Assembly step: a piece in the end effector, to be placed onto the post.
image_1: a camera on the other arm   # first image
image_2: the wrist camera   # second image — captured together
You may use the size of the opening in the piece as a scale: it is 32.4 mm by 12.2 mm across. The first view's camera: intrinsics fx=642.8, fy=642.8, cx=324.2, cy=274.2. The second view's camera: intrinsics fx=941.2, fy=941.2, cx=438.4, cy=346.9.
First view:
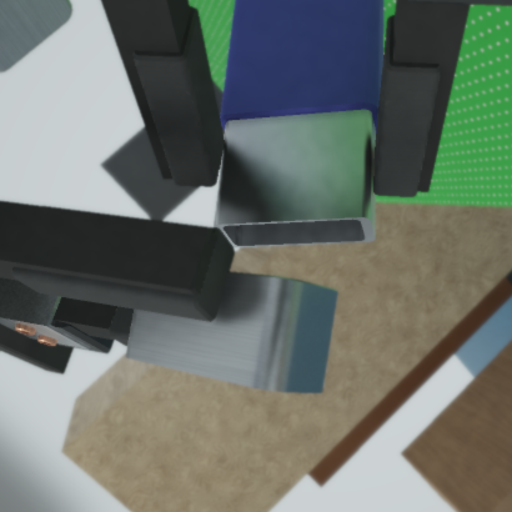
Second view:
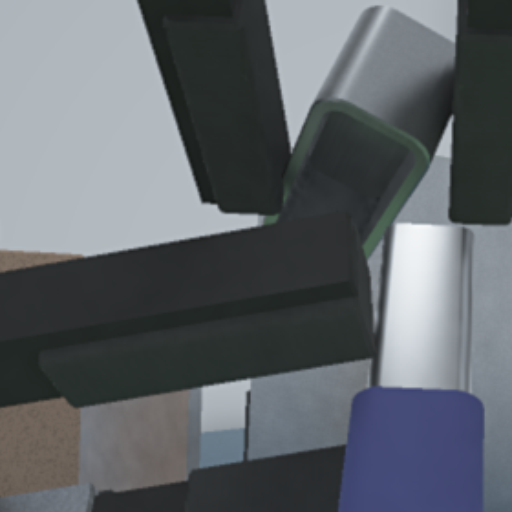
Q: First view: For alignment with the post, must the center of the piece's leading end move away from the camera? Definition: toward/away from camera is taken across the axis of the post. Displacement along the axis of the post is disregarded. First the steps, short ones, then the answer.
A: The first view: leading end at (236, 276), post at (294, 233)
The second view: leading end at (337, 199), post at (427, 315)
Let g be the gap along the axis, d the offset away from the first view's camera, and s the offset to the right in the first view
s ≈ -9.8 mm
In the first view it looks 8.0 mm out along the axis: 0.9 g + 0.44 d + 0.02 s = 8.0
In the second view it looks -12.7 mm across the axis (right is positive): 0.95 d + 0.32 s = -12.7
Solving: g = 14.0 mm, d = -10.1 mm
So: yes

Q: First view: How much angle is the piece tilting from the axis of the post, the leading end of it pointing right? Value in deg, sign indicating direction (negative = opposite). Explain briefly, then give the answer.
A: Leading end at (236, 276)
10 mm back along its center line: (226, 334)
If it were straight, that would be at (230, 332)
The difference has a component of 4.8 px left
At about 6.05 px/mm, that's 4.8 / 6.05 = 0.8 mm
Its tail end leans asin(0.8 / 10) = 5° that way, so its leading end points right
So: 5

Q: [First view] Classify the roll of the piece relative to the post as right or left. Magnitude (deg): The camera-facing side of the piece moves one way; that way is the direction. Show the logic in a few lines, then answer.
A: Across its leading end, its midline runs from (166, 269) to (321, 285)
Matched to the post, that would run from (142, 263) to (338, 290)
So it's rolled about 23° left
So: 23° left

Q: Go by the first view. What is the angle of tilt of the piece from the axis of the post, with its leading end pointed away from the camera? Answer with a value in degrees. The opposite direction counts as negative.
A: -18

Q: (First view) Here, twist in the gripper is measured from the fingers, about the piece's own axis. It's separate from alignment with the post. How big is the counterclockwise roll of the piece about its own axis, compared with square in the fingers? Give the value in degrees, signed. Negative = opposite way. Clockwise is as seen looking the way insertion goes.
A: 21
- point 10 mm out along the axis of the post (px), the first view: (291, 281)
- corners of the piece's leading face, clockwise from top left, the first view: (132, 261), (289, 276), (348, 292), (197, 276)
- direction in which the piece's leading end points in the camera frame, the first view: [0.16, -0.98, 0.09]
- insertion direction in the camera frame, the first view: [0.04, -0.92, 0.39]
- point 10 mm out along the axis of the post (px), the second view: (430, 260)
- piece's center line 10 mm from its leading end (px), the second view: (364, 144)
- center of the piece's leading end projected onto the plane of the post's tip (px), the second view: (325, 275)
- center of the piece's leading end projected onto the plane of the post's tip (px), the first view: (244, 203)
